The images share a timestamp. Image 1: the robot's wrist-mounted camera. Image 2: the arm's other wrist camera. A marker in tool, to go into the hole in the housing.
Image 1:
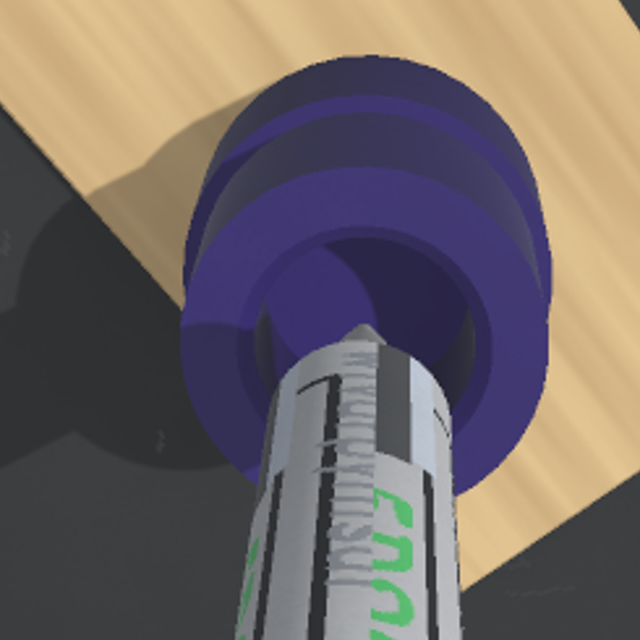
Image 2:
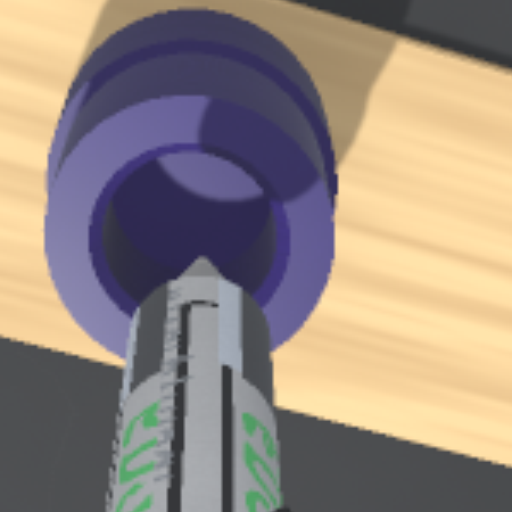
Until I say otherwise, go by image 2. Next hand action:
It's lined up and straight, so guide it straight in.
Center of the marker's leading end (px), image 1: [363, 331]
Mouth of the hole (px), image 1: [364, 353]
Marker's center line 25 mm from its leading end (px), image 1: [359, 417]
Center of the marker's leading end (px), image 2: [202, 263]
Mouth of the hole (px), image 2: [189, 243]
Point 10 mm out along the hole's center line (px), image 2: [188, 269]
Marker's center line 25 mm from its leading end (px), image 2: [200, 334]
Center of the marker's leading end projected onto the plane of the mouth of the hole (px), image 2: [202, 259]
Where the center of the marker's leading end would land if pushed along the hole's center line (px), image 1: [363, 327]
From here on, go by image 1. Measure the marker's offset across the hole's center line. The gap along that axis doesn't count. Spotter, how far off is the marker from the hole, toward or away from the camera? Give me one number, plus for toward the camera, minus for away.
+3.1 mm
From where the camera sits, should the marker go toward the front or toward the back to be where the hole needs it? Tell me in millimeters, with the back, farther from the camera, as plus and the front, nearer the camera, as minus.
+3.1 mm
